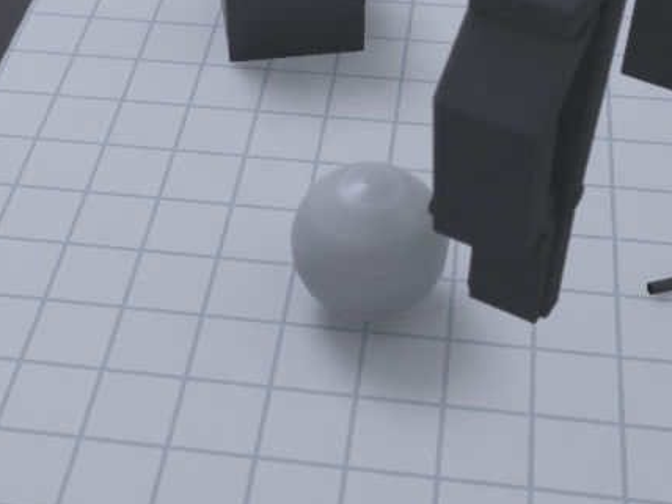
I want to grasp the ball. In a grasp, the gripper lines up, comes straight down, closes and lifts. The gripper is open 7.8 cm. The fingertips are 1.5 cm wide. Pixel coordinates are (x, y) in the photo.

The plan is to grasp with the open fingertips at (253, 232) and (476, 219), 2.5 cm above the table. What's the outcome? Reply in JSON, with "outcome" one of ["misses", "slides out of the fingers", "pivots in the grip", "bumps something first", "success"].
{"outcome": "success"}
